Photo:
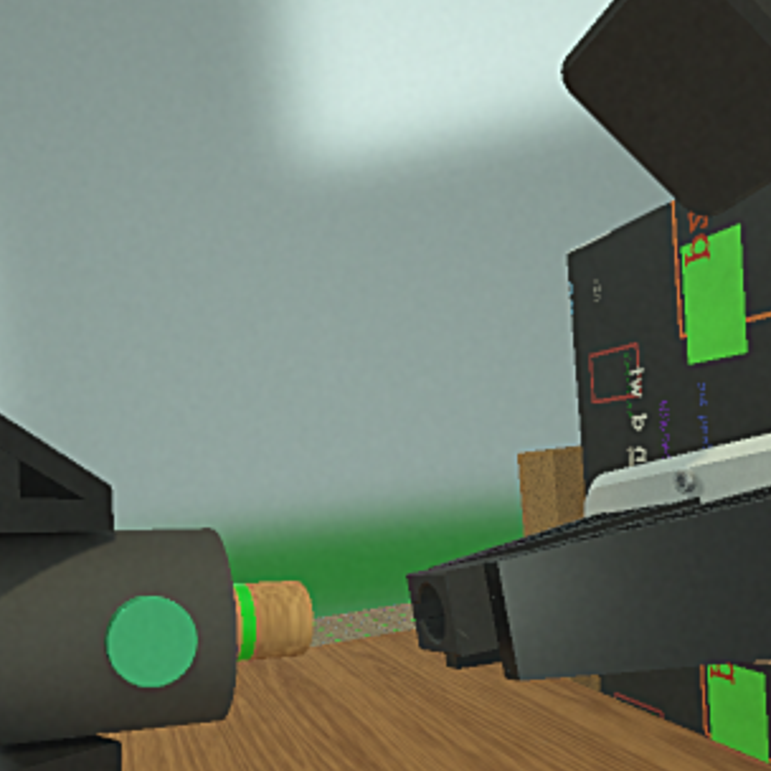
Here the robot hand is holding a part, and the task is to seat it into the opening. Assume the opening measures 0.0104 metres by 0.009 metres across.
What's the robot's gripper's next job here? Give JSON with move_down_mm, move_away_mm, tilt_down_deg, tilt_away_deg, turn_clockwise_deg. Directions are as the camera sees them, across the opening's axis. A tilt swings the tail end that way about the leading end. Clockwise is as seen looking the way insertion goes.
{"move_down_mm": 2.8, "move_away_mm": 28.9, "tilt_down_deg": 7, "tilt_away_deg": 7, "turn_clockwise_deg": -4}
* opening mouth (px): (431, 612)
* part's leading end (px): (300, 617)
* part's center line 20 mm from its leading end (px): (122, 630)
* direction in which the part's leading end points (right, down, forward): [0.94, -0.03, 0.34]
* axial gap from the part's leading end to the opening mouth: 28.1 mm
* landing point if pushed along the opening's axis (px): (518, 573)
